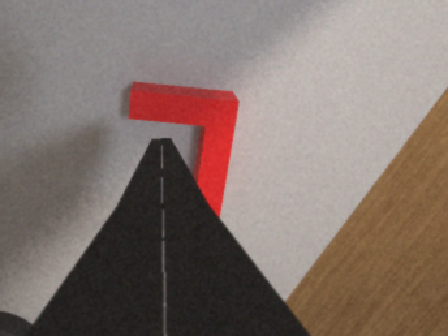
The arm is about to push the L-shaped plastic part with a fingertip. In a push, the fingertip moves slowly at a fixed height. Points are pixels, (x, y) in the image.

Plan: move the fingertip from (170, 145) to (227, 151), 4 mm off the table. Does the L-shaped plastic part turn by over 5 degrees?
Yes

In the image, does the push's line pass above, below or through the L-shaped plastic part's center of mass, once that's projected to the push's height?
Below it

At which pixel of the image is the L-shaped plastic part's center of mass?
(196, 135)
